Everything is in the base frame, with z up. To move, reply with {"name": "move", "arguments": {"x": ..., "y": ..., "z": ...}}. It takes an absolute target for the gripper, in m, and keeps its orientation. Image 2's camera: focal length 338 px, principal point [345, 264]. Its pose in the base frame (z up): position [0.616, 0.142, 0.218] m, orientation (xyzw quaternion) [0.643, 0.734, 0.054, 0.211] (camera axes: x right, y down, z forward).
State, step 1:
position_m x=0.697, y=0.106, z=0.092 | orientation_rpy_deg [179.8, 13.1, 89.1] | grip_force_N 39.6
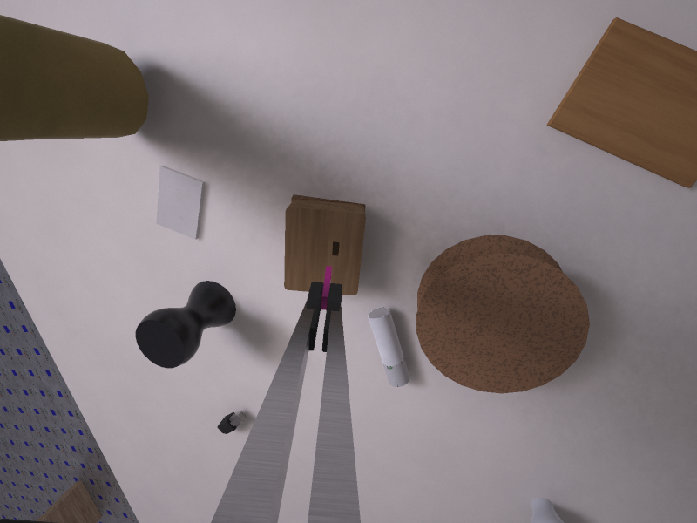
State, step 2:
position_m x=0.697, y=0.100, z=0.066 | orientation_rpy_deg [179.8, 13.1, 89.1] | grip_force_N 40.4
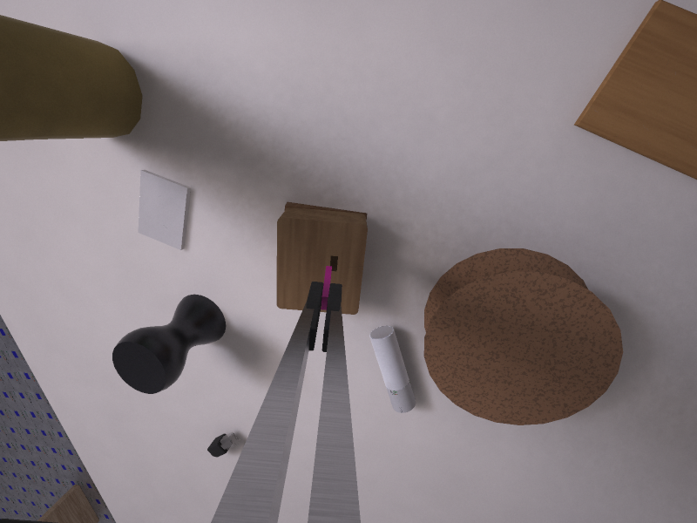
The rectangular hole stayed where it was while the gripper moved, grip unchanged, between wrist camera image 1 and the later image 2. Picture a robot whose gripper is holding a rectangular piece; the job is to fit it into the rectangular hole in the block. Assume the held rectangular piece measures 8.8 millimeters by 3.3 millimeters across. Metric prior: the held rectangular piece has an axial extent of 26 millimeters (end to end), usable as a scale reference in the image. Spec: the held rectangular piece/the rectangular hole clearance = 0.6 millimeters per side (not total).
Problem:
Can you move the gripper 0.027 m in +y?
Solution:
{"name": "move", "arguments": {"x": 0.697, "y": 0.127, "z": 0.066}}

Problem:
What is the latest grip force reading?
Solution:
40.4 N
